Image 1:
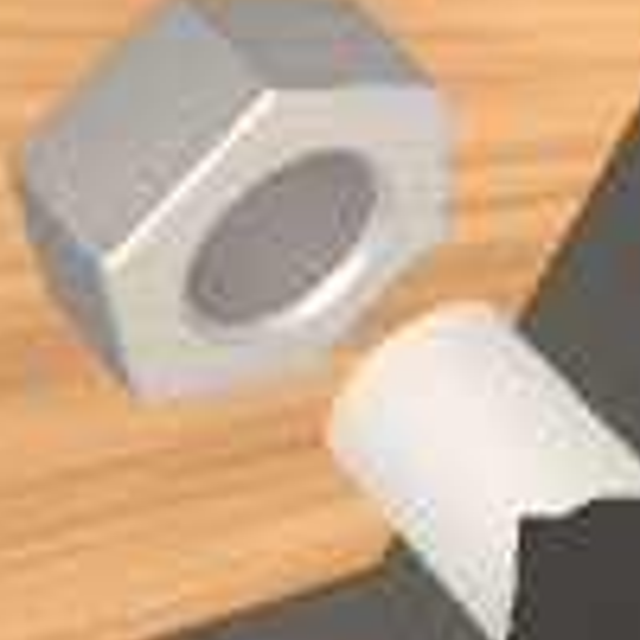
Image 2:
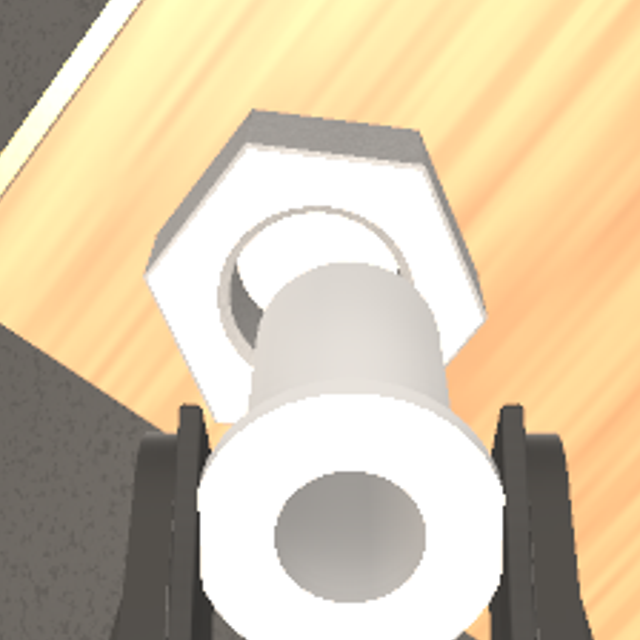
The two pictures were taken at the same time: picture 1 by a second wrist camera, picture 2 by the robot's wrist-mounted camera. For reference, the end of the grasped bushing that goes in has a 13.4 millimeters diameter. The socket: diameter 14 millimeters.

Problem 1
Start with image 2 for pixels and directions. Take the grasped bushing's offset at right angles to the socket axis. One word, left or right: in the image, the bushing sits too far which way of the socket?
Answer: right

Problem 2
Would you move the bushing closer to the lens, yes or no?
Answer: No

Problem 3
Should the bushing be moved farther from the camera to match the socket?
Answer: Yes
